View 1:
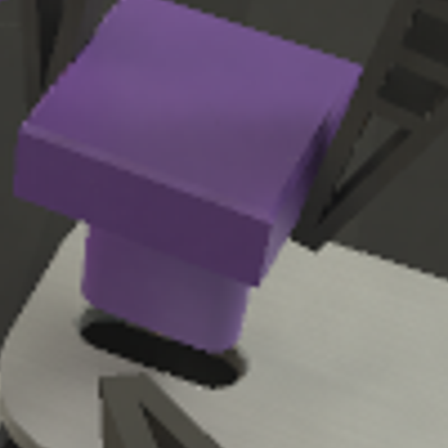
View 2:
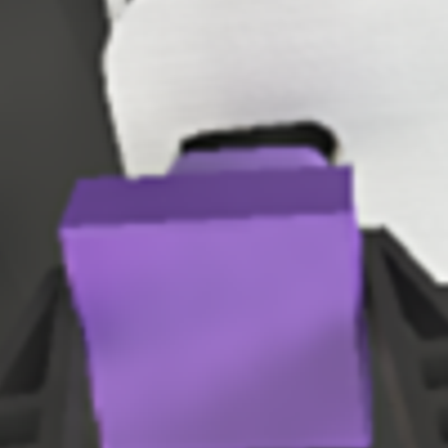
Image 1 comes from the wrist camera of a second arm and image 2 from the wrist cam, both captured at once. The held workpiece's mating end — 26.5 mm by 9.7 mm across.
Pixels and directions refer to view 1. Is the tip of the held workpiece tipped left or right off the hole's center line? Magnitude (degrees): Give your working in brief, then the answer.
Tip at [159, 312]
30 mm back along its center line: [182, 173]
If it were straight, that would be at [181, 173]
The difference has a component of 0.3 px right
At about 6.91 px/mm, that's 0.3 / 6.91 = 0.0 mm
Its back end leans asin(0.0 / 30) = 0° that way
=> 0 deg
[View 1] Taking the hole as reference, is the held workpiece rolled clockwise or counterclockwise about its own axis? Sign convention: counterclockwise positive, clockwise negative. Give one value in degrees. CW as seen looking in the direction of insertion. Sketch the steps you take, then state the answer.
Across its tip, its midline runs from [89, 285] to [231, 341]
Matched to the hole, that would run from [87, 287] to [232, 338]
So it's rolled about 3° clockwise
=> -3
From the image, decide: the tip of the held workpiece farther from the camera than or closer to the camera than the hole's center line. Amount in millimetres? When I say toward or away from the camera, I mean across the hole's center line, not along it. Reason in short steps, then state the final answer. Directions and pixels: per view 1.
View 1: tip at [159, 312], hole at [160, 342]
View 2: tip at [247, 172], hole at [256, 156]
Let g be the gap along the axis, d the offset away from view 1's camera, and s the offset to the right in view 1
s ≈ -1.0 mm
In view 1 it looks 4.6 mm out along the axis: 0.68 g + 0.74 d = 4.6
In view 2 it looks 2.9 mm out along the axis: 0.49 g - 0.76 d - 0.43 s = 2.9
Solving: g = 6.1 mm, d = 0.7 mm
=> Farther, 0.7 mm
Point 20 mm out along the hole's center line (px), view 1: [175, 254]
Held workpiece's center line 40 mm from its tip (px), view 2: [225, 321]
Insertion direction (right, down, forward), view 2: [0.05, -0.43, 0.90]
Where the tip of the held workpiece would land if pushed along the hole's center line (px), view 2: [250, 154]
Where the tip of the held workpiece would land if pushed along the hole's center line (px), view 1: [155, 338]
